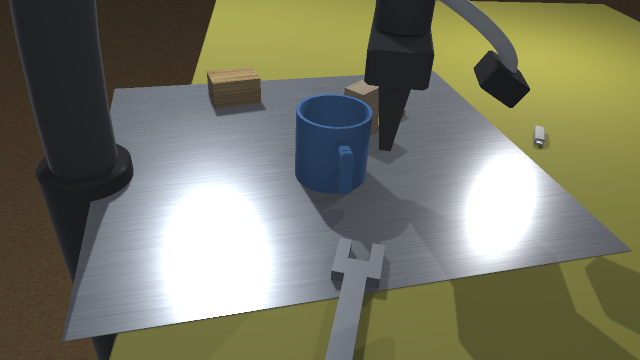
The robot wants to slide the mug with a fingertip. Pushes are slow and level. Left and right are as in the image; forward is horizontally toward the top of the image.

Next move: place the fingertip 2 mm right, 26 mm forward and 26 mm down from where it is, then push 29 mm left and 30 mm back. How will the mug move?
It slides, and turns clockwise by about 30° (seen from above).
